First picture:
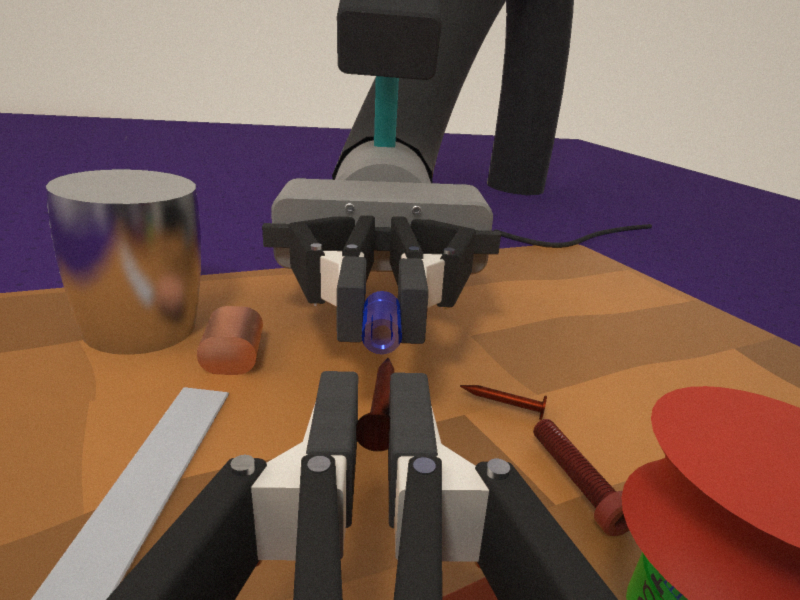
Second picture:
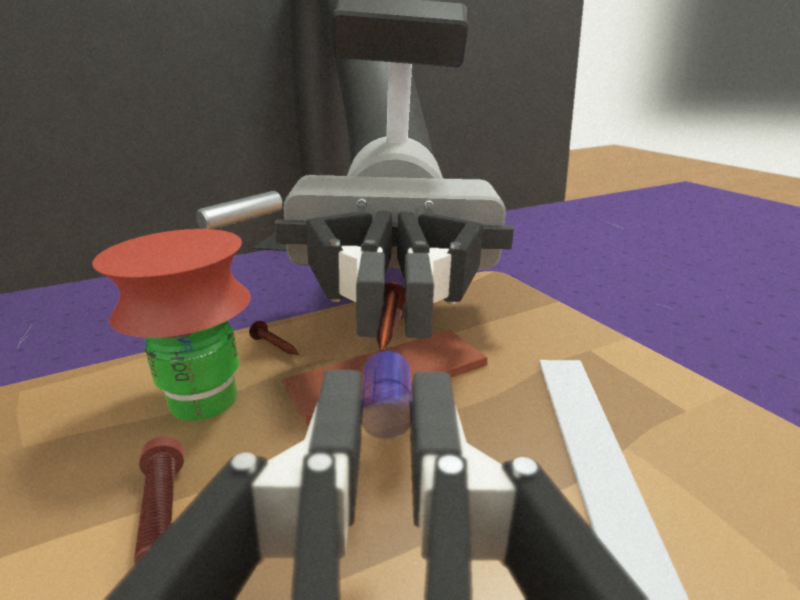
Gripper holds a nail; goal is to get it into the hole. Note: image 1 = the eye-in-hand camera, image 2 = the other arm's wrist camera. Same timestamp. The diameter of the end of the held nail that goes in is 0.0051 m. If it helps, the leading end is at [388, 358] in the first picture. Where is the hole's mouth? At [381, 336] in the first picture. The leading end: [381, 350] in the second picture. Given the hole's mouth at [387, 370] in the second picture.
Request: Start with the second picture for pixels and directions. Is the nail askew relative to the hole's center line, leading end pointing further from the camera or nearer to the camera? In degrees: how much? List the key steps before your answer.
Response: Leading end at [381, 350]
30 mm back along its center line: [389, 306]
If it were straight, that would be at [383, 309]
The difference has a component of 3.5 px nearer to the camera
At about 2.42 px/mm, that's 3.5 / 2.42 = 1.4 mm
Its tail end leans asin(1.4 / 30) = 3° that way, so its leading end points further from the camera
So: further, 3 degrees

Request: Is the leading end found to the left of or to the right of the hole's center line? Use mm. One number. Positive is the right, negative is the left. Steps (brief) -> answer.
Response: Leading end at [381, 350], hole at [387, 370]
Gap along the axis ≈ 12.9 mm
Pushed straight in, it lands at [380, 372]
Its miss has a component of 6.9 px to the left
Scale that way ≈ 3.33 px/mm
Offset = 6.9 / 3.33 = 2.1 mm
So: -2.1

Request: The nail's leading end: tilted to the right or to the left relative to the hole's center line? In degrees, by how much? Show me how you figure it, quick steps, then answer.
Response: Leading end at [381, 350]
30 mm back along its center line: [389, 306]
If it were straight, that would be at [383, 309]
The difference has a component of 6.6 px to the right
At about 2.69 px/mm, that's 6.6 / 2.69 = 2.5 mm
Its tail end leans asin(2.5 / 30) = 5° that way, so its leading end points to the left
So: left, 5 degrees

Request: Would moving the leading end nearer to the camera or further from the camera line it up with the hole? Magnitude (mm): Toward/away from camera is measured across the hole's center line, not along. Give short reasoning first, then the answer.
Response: The second picture: leading end at [381, 350], hole at [387, 370]
The first picture: leading end at [388, 358], hole at [381, 336]
Let g be the gap along the axis, d the offset away from the second picture's camera, and s the offset to the right in the second picture
s ≈ -2.1 mm
In the second picture it looks 6.4 mm out along the axis: 0.54 g - 0.84 d - 0.01 s = 6.4
In the first picture it looks 6.9 mm out along the axis: 0.48 g + 0.88 d - 0.01 s = 6.9
Solving: g = 13.0 mm, d = 0.7 mm
So: nearer, 0.7 mm
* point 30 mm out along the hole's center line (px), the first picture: [381, 387]
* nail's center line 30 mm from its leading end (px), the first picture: [379, 411]
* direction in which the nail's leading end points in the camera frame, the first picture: [0.05, -0.38, 0.93]
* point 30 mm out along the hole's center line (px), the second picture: [388, 324]
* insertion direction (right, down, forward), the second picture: [0.01, 0.43, -0.91]
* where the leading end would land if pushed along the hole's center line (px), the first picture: [387, 338]

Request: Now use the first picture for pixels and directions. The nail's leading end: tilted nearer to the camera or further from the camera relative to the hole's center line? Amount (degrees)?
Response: further, 3 degrees
